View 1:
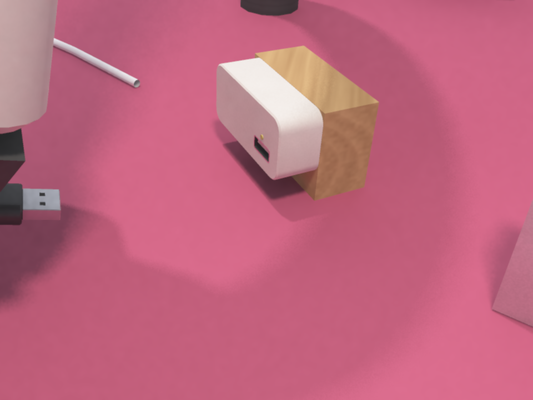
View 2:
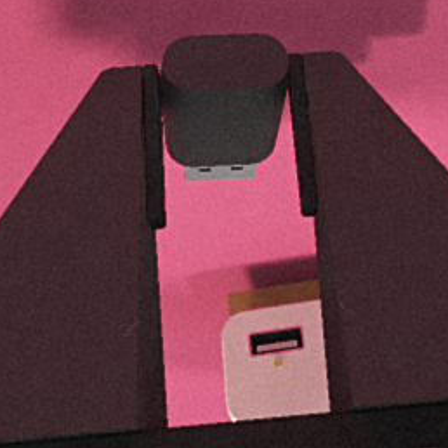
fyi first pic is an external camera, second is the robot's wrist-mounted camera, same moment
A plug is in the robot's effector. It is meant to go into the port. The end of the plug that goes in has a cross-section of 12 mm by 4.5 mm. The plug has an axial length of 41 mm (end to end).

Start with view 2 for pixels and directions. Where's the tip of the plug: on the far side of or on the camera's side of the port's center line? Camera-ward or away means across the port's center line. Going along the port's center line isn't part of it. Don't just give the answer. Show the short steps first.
View 2: leading end at (219, 168), port at (276, 341)
View 1: leading end at (59, 204), port at (261, 148)
Let g be the gap along the axis, d the offset away from view 2's camera, and s the offset to the right in view 2
s ≈ 0.8 mm
In view 2 it looks 29.7 mm out along the axis: 0.34 g + 0.94 d - 0.01 s = 29.7
In view 1 it looks 71.4 mm out along the axis: 0.91 g + 0.15 d + 0.38 s = 71.4
Solving: g = 77.5 mm, d = 3.6 mm
Answer: far side
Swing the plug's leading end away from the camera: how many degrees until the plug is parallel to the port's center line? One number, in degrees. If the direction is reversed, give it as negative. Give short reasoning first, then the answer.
Leading end at (219, 168)
30 mm back along its center line: (223, 94)
If it were straight, that would be at (183, 65)
The difference has a component of 37.2 px towards the camera
At about 5.64 px/mm, that's 37.2 / 5.64 = 6.6 mm
Its back end leans asin(6.6 / 30) = 13° that way, so its leading end points away from the camera
Answer: -13
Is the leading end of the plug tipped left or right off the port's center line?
left
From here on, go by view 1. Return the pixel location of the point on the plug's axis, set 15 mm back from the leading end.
(12, 203)
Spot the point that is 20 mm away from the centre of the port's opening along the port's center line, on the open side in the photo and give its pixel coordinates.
(213, 159)
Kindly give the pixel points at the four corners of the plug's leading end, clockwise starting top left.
(59, 189), (60, 210), (60, 220), (58, 199)
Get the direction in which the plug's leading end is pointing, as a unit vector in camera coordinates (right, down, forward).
[0.93, 0.02, 0.37]
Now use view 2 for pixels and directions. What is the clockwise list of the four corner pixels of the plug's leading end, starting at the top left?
(183, 157), (253, 153), (255, 178), (184, 182)
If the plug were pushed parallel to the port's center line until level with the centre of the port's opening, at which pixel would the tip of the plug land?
(273, 324)
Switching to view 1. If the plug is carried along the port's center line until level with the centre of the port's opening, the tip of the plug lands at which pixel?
(261, 158)
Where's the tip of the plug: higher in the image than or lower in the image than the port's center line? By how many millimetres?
lower, 3.4 mm
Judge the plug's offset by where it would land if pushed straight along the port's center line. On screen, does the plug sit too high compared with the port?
No
